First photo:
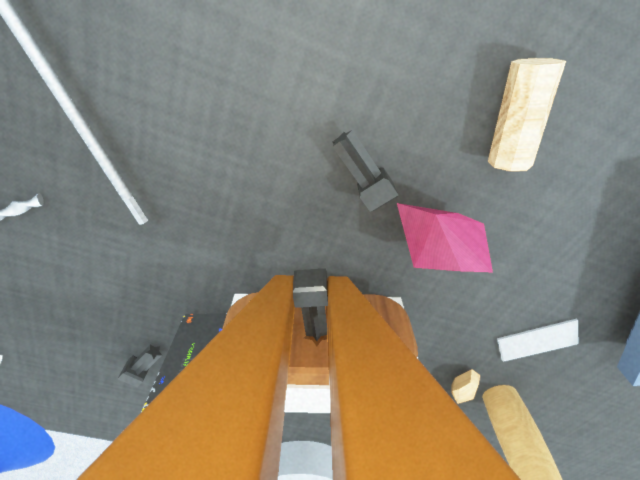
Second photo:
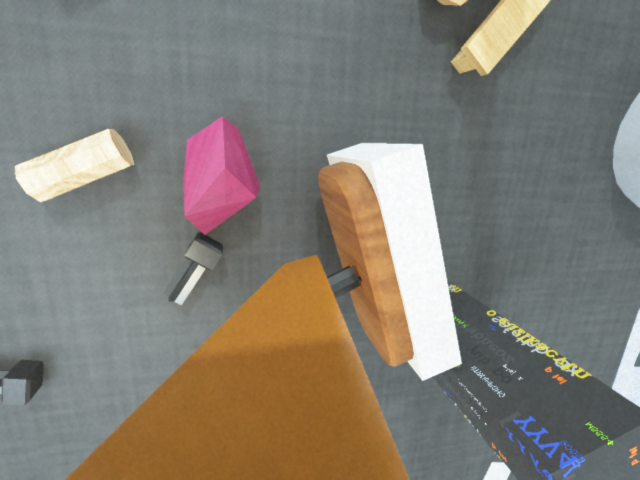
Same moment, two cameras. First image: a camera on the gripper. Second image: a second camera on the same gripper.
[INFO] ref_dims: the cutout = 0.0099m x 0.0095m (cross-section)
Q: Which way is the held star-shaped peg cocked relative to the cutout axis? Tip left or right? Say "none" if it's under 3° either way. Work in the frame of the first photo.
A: Right
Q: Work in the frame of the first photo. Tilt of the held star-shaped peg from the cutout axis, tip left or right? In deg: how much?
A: Right, 6.5°
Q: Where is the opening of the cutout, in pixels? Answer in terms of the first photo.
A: [316, 335]
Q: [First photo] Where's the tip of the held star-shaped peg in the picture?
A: [316, 332]
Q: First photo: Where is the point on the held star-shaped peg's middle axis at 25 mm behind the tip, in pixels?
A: [309, 279]
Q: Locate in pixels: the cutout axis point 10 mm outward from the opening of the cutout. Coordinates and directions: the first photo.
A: [317, 315]
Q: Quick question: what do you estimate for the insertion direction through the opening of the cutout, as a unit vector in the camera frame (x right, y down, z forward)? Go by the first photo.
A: [-0.02, 0.82, 0.57]
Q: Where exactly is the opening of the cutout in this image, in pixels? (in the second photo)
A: [357, 274]
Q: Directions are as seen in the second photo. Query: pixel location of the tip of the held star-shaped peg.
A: [355, 274]
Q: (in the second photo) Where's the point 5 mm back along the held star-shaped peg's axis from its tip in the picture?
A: [341, 281]
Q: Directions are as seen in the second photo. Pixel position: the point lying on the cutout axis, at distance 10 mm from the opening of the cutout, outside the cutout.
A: [329, 285]
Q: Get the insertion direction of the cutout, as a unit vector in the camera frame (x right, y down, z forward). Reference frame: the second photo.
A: [0.93, -0.34, 0.12]
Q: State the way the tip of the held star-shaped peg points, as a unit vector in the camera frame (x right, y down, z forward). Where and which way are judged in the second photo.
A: [0.89, -0.44, 0.08]
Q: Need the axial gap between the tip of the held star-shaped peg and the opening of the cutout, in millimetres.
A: 0.6 mm
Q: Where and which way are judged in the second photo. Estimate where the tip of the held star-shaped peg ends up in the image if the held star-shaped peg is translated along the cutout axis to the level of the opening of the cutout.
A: [356, 274]
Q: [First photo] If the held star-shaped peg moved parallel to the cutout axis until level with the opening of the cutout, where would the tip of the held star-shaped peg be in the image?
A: [316, 333]
